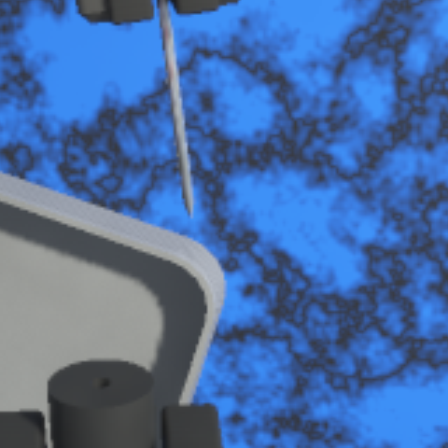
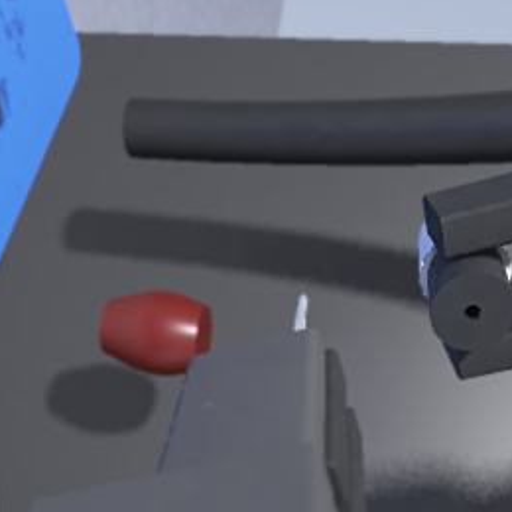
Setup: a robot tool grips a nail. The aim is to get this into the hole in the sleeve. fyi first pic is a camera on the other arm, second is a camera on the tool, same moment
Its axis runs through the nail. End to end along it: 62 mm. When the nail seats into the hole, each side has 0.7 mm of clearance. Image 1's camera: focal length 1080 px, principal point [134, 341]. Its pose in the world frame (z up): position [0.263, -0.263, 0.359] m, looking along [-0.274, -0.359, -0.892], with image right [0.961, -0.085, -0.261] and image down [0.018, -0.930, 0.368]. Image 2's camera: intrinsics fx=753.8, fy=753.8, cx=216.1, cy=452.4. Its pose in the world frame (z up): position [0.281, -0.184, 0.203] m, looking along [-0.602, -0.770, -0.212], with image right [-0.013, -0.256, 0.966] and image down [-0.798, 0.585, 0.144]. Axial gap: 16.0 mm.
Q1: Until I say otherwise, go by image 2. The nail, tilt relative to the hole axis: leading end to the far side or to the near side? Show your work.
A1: Leading end at [303, 294]
10 mm back along its center line: [299, 321]
If it were straight, that would be at [297, 315]
The difference has a component of 5.9 px to the far side
At about 5.47 px/mm, that's 5.9 / 5.47 = 1.1 mm
Its tail end leans asin(1.1 / 10) = 6° that way, so its leading end points to the near side
Answer: near side

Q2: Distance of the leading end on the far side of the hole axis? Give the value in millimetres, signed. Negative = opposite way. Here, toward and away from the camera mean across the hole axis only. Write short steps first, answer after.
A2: Image 2: leading end at [303, 294], hole at [472, 312]
Image 1: leading end at [190, 218], hole at [100, 382]
Let g be the gap along the axis, d the offset away from image 2's camera, and s the offset to the right in image 2
s ≈ -31.3 mm
In image 2 it looks -10.0 mm out along the axis: 0.39 g + 0.89 d + 0.23 s = -10.0
In image 1 it looks 27.1 mm out along the axis: 0.89 g + 0.1 d - 0.44 s = 27.1
Solving: g = 16.1 mm, d = -10.2 mm
Answer: -10.2

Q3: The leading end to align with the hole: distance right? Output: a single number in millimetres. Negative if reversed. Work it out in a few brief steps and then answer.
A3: Leading end at [303, 294], hole at [472, 312]
Gap along the axis ≈ 16.0 mm
Pushed straight in, it lands at [312, 265]
Its miss has a component of 161.8 px left
Scale that way ≈ 5.17 px/mm
Offset = 161.8 / 5.17 = 31.3 mm
Answer: 31.3

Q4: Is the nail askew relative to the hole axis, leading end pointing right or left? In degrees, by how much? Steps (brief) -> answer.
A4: Leading end at [303, 294]
10 mm back along its center line: [299, 321]
If it were straight, that would be at [297, 315]
The difference has a component of 1.9 px right
At about 5.82 px/mm, that's 1.9 / 5.82 = 0.3 mm
Its tail end leans asin(0.3 / 10) = 2° that way, so its leading end points left
Answer: 2° left
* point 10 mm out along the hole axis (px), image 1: [97, 322]
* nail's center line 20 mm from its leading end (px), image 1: [175, 102]
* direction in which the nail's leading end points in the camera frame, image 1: [0.14, 0.89, 0.43]
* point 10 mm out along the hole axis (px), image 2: [476, 333]
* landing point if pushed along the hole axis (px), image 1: [191, 304]

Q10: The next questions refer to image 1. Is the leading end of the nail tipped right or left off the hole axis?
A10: right

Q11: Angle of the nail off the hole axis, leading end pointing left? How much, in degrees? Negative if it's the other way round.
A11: -6
